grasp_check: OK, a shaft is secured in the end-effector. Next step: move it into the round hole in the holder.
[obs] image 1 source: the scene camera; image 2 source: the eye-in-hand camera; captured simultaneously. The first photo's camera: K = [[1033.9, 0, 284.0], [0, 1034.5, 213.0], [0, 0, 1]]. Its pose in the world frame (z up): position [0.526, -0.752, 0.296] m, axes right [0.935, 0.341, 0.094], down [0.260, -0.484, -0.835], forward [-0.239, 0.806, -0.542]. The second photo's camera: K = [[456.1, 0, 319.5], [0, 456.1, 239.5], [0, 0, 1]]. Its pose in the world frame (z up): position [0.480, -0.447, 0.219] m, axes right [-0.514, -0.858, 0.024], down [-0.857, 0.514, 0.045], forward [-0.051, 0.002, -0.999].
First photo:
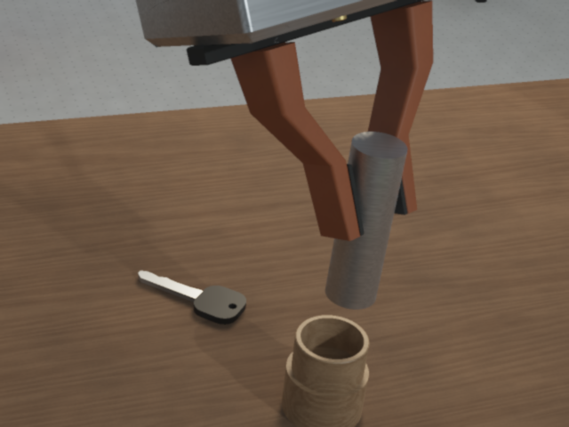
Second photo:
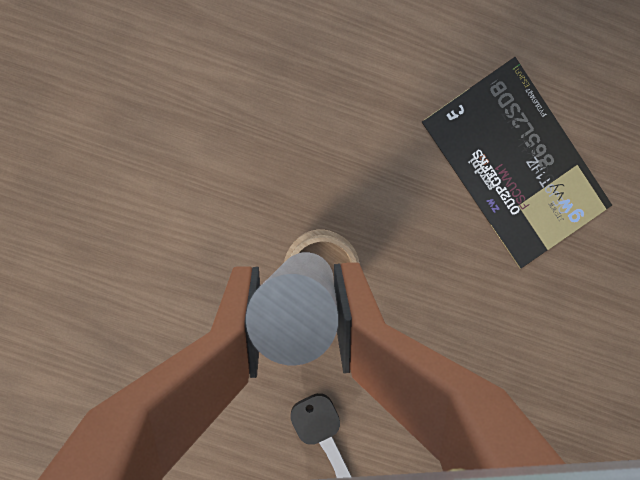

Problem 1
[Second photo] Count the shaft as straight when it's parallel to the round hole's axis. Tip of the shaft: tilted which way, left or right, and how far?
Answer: 2° to the right

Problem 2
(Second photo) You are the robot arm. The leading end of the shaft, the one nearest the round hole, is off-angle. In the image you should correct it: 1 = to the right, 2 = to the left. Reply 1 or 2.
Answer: 2

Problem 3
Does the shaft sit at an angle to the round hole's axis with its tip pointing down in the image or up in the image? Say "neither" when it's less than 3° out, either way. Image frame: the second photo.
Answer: neither
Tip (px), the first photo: (350, 293)
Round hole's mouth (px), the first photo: (332, 338)
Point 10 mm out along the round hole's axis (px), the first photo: (335, 318)
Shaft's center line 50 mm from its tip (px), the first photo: (372, 182)
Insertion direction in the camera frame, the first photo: [-0.09, 0.84, 0.54]
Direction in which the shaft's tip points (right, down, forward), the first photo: [-0.12, 0.85, 0.52]
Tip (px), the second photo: (305, 280)
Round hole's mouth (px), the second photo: (322, 272)
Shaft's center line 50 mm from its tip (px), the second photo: (296, 306)
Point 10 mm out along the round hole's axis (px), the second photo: (323, 275)
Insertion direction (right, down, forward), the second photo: [-0.02, -0.04, 1.00]
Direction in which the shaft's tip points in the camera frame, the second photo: [0.01, -0.04, 1.00]
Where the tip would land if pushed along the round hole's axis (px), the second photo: (306, 273)
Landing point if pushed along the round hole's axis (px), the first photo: (344, 331)

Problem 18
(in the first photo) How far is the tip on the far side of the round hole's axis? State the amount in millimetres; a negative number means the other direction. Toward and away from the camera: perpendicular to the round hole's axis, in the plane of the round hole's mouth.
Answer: 5.2
